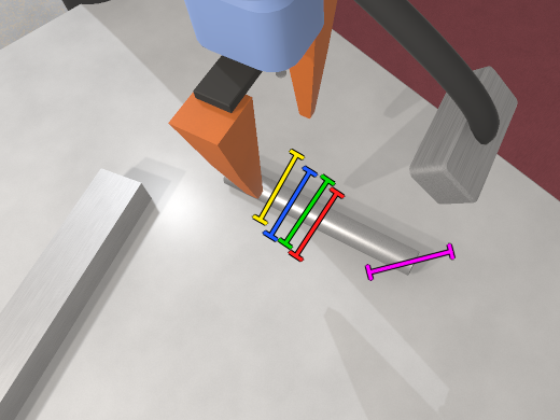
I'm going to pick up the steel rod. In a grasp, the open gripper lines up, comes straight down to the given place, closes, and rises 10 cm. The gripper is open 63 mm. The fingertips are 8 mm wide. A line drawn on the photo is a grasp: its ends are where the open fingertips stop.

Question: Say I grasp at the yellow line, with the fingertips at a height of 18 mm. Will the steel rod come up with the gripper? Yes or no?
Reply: No
